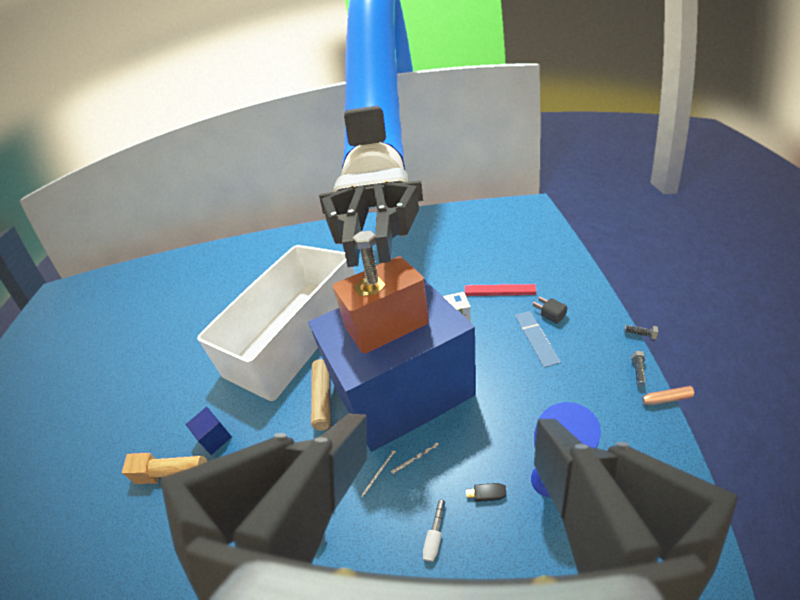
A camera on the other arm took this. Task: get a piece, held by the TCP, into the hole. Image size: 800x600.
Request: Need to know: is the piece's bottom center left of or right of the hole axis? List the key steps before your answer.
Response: Bottom at (372, 281), hole at (369, 286)
Gap along the axis ≈ 3.6 mm
Pushed straight in, it lands at (373, 285)
Its miss has a component of 4.3 px right
Scale that way ≈ 1.25 px/mm
Offset = 4.3 / 1.25 = 3.4 mm
Answer: Right
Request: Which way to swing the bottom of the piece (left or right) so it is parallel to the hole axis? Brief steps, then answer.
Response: Bottom at (372, 281)
30 mm back along its center line: (366, 248)
If it were straight, that would be at (365, 250)
The difference has a component of 1.4 px right
At about 1.33 px/mm, that's 1.4 / 1.33 = 1.1 mm
Its top leans asin(1.1 / 30) = 2° that way, so its bottom points left
Answer: Right
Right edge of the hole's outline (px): (376, 284)
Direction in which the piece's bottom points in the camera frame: [0.10, 0.79, 0.61]
